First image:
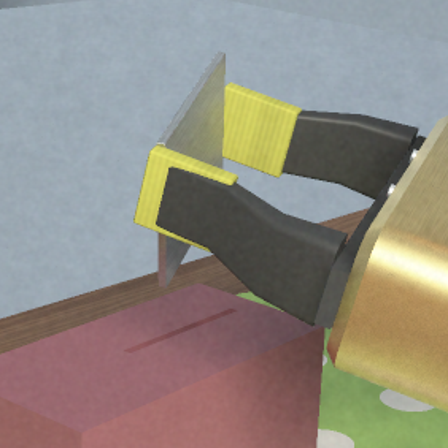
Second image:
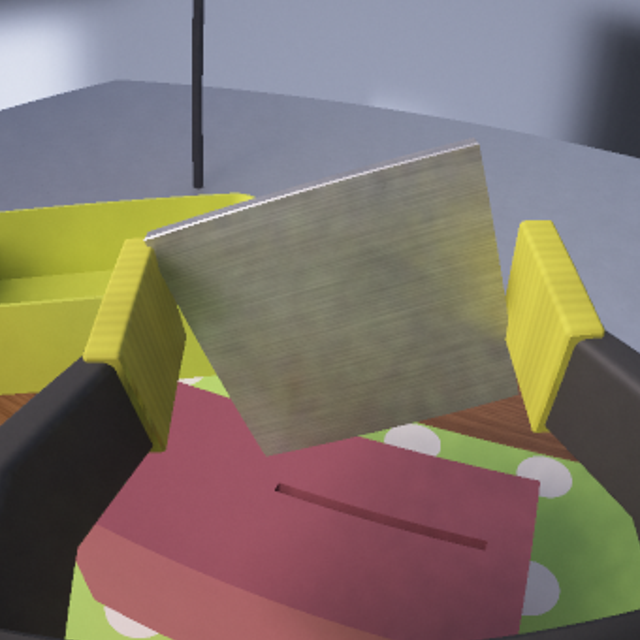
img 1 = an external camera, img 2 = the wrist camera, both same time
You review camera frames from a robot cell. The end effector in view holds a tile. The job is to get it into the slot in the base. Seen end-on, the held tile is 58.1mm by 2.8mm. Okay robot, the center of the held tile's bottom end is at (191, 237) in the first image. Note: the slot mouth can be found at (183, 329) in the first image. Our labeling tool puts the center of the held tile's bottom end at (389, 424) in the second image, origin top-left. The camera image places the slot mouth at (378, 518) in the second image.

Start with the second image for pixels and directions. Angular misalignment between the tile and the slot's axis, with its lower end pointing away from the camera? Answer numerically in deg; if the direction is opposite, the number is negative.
+10
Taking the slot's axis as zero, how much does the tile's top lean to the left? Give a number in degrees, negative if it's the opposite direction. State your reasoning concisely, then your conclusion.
Lower end at (389, 424)
50 mm back along its center line: (320, 233)
If it were straight, that would be at (416, 211)
The difference has a component of 90.2 px to the left
At about 5.76 px/mm, that's 90.2 / 5.76 = 15.7 mm
Its top leans asin(15.7 / 50) = 18° that way, so its lower end points to the right
=> +18
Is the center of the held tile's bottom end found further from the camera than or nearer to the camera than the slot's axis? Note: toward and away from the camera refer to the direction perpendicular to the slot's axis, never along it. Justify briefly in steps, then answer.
The second image: lower end at (389, 424), slot at (378, 518)
The first image: lower end at (191, 237), slot at (183, 329)
Let g be the gap along the axis, d the offset away from the second image's camera, and s the offset to the right in the second image
s ≈ -0.5 mm
In the second image it looks 20.9 mm out along the axis: 0.63 g + 0.77 d = 20.9
In the first image it looks 32.8 mm out along the axis: 0.93 g + 0.19 d + 0.33 s = 32.8
Solving: g = 35.9 mm, d = -2.2 mm
=> Nearer
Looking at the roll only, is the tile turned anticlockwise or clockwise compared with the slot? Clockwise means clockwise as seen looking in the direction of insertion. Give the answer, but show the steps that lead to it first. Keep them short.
Across its lower end, its midline runs from (266, 452) to (517, 390)
Matched to the slot, that would run from (276, 416) to (521, 429)
So it's rolled about 22° anticlockwise
=> Anticlockwise
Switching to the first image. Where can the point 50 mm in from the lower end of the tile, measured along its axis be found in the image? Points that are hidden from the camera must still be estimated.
(192, 119)
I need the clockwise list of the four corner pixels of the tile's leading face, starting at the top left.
(215, 190), (222, 192), (166, 288), (158, 286)
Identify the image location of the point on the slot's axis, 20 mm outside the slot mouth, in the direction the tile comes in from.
(184, 278)
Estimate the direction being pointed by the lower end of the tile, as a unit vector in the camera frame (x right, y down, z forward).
[-0.05, 0.74, 0.67]
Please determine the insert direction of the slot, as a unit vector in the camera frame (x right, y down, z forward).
[-0.05, 0.93, 0.36]
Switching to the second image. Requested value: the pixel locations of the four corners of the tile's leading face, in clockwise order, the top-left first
(266, 447), (515, 386), (518, 395), (266, 457)
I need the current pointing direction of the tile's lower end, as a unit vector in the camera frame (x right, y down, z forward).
[0.25, 0.79, 0.56]
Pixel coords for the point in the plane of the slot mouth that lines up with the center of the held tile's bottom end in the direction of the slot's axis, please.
(375, 525)
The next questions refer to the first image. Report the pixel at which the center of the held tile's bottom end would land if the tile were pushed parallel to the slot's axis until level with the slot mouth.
(188, 331)
